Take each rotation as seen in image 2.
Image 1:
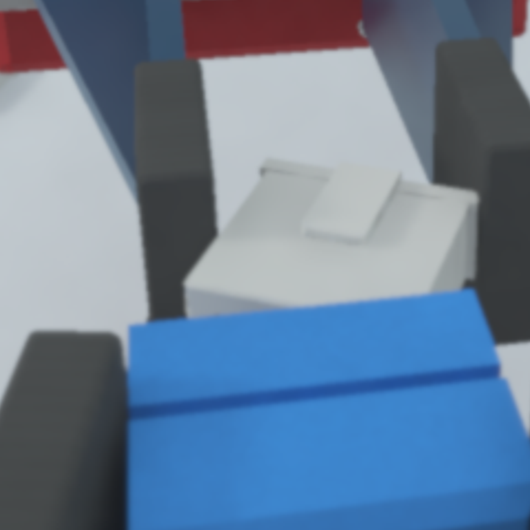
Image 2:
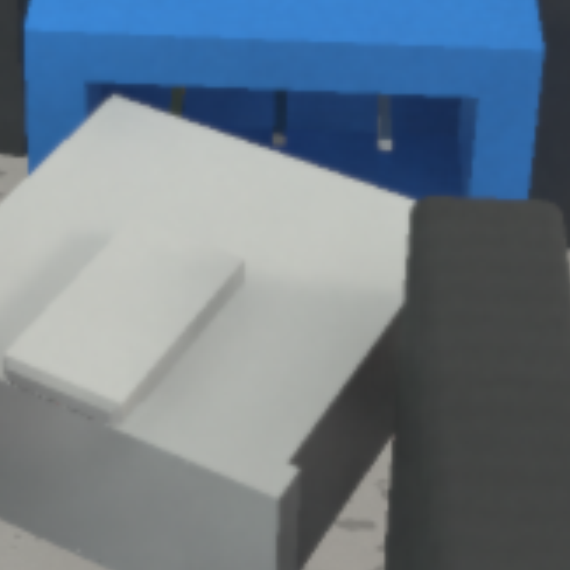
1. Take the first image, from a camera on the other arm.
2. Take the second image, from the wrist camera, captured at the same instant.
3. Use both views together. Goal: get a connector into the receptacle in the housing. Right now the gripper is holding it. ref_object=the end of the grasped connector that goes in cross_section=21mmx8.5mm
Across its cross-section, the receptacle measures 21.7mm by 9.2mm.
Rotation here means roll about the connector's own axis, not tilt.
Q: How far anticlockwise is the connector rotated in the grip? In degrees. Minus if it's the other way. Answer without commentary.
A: 0
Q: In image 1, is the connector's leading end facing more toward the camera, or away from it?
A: Toward
